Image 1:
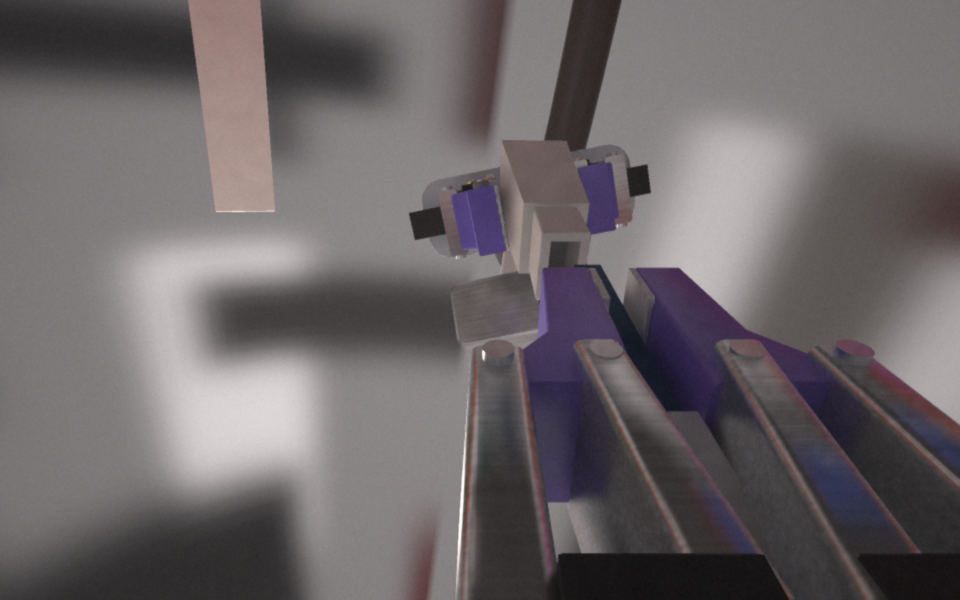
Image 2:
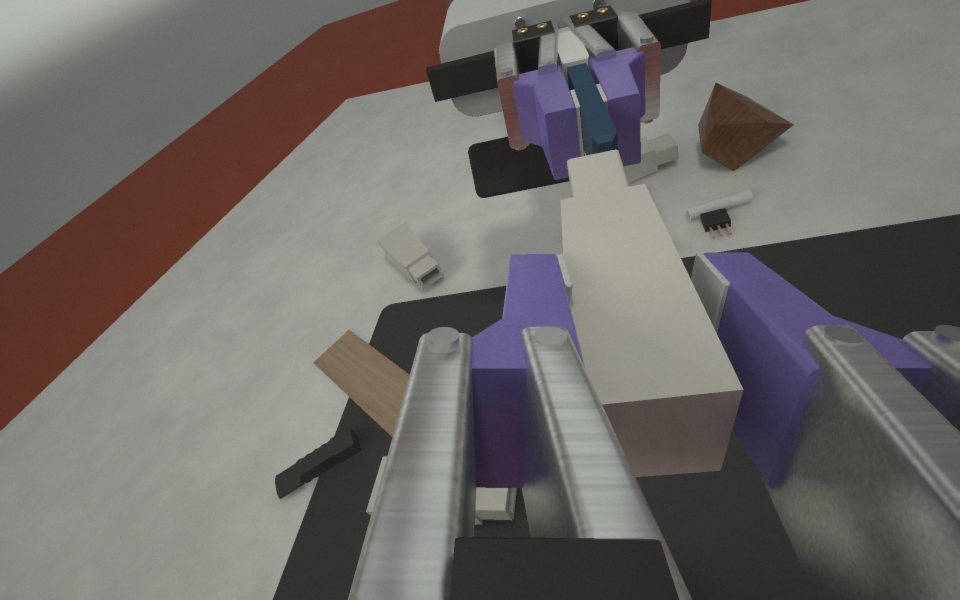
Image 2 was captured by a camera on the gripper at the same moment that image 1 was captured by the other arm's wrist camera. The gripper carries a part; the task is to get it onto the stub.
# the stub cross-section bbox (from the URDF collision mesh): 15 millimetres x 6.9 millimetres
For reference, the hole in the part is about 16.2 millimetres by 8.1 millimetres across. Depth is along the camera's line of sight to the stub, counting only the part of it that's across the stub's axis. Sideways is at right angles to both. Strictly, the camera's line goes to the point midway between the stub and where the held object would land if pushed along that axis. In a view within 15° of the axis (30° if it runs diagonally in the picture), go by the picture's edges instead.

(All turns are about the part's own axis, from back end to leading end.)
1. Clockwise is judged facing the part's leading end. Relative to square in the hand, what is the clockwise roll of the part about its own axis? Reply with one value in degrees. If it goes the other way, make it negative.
13
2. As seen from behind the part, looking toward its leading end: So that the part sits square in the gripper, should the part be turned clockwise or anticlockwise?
clockwise
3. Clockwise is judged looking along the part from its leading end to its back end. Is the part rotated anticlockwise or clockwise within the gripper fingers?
clockwise
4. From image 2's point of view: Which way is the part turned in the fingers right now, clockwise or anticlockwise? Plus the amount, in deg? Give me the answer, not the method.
13° anticlockwise
